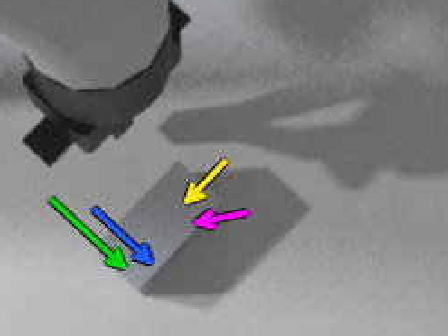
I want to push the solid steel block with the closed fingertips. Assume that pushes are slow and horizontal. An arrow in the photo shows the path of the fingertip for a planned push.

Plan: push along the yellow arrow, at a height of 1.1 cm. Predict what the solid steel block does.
It slides along with almost no turn.
